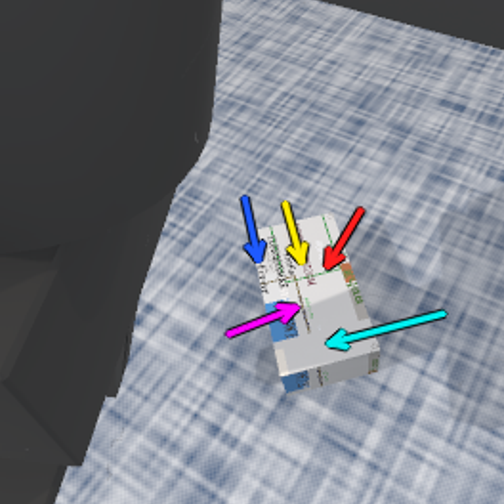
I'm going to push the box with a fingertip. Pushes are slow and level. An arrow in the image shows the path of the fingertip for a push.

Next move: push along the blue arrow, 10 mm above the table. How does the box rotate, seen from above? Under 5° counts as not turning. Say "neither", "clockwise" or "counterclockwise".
counterclockwise
